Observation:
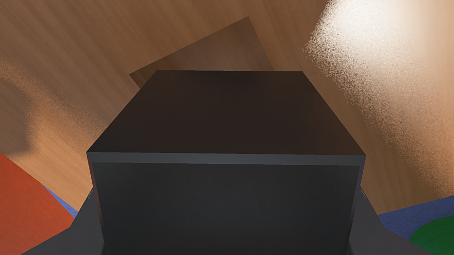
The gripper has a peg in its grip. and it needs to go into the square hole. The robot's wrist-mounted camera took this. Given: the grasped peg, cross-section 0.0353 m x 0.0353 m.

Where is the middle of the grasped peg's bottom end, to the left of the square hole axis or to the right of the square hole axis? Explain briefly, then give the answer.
Leading end at (228, 134), square hole at (217, 98)
Gap along the axis ≈ 17.0 mm
Pushed straight in, it lands at (229, 98)
Its miss has a component of 11.6 px to the right
Scale that way ≈ 3.25 px/mm
Offset = 11.6 / 3.25 = 3.6 mm
Final answer: Right
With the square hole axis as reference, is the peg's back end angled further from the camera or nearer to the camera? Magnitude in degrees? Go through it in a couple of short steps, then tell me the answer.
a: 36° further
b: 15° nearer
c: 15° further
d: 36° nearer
Leading end at (228, 134)
30 mm back along its center line: (226, 205)
If it were straight, that would be at (228, 234)
The difference has a component of 24.2 px nearer to the camera
At about 3.11 px/mm, that's 24.2 / 3.11 = 7.8 mm
Its back end leans asin(7.8 / 30) = 15° that way, so its leading end points further from the camera
Final answer: b
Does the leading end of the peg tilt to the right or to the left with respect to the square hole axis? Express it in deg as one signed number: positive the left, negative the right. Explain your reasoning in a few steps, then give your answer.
Leading end at (228, 134)
30 mm back along its center line: (226, 205)
If it were straight, that would be at (228, 234)
The difference has a component of 3.3 px to the left
At about 5.27 px/mm, that's 3.3 / 5.27 = 0.6 mm
Its back end leans asin(0.6 / 30) = 1° that way, so its leading end points to the right
Final answer: -1
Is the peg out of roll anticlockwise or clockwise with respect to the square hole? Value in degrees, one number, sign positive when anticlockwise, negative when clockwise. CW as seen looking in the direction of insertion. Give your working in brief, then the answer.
Across its leading end, its midline runs from (166, 134) to (291, 135)
Matched to the square hole, that would run from (175, 158) to (287, 108)
So it's rolled about 27° clockwise
Final answer: -27
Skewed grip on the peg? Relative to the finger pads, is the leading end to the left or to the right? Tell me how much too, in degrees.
1° right
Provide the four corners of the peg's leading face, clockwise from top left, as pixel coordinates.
(161, 72), (297, 74), (286, 187), (170, 186)
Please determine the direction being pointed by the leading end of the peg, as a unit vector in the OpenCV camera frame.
[0.02, -0.41, 0.91]
